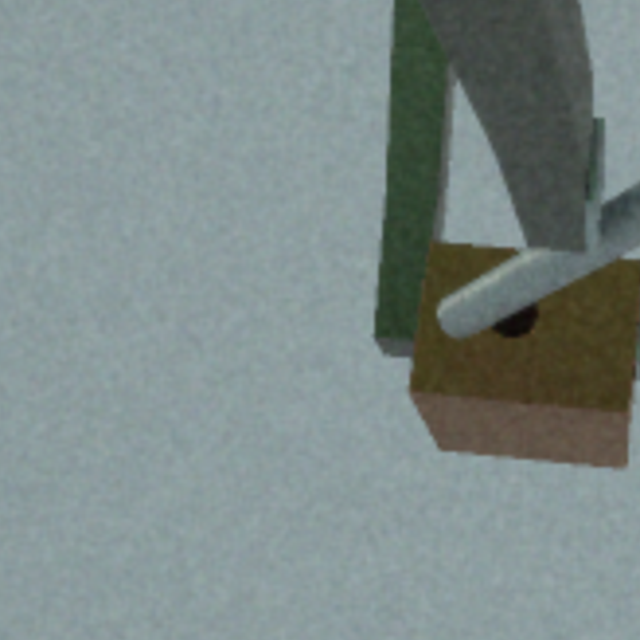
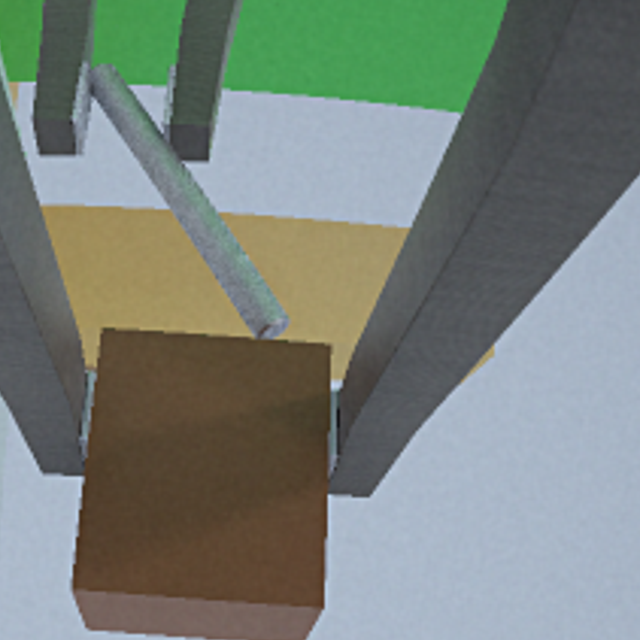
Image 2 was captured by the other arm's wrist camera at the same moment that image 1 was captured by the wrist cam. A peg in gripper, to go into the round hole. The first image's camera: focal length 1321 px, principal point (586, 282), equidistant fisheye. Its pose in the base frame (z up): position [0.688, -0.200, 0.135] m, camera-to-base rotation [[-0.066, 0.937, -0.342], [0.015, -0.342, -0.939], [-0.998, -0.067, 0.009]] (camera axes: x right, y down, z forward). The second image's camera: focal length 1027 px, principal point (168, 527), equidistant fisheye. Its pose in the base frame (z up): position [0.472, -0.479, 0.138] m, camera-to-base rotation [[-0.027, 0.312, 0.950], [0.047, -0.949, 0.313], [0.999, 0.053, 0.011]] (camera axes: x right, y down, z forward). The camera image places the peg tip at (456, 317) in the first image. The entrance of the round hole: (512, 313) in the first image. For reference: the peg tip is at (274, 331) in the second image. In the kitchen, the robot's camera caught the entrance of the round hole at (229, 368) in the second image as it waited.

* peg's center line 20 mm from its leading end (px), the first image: (520, 281)
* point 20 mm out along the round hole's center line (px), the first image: (502, 268)
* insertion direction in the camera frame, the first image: [0.02, 0.34, 0.94]
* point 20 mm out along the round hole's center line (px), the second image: (236, 266)
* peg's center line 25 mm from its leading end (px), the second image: (202, 224)
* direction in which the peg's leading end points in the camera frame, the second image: [0.48, 0.84, -0.24]
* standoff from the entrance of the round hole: 10.4 mm
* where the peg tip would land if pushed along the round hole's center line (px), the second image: (272, 385)
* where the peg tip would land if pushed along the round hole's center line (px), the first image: (463, 338)
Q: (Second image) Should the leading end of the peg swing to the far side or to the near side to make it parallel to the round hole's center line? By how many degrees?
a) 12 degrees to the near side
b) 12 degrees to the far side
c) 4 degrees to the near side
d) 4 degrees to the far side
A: c
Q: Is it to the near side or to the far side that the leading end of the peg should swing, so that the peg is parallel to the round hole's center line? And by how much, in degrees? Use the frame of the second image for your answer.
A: near side, 4 degrees
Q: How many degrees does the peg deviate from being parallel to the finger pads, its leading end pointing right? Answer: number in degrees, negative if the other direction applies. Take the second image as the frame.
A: 33
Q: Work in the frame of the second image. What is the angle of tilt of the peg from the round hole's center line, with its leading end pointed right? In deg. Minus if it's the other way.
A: 33
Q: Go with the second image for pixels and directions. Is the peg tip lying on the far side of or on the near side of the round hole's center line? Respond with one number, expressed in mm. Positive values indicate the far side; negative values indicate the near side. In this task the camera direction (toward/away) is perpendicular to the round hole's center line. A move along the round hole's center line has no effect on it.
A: 5.3
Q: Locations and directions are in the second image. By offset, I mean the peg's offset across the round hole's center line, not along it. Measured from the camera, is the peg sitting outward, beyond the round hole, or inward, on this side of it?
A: Outward
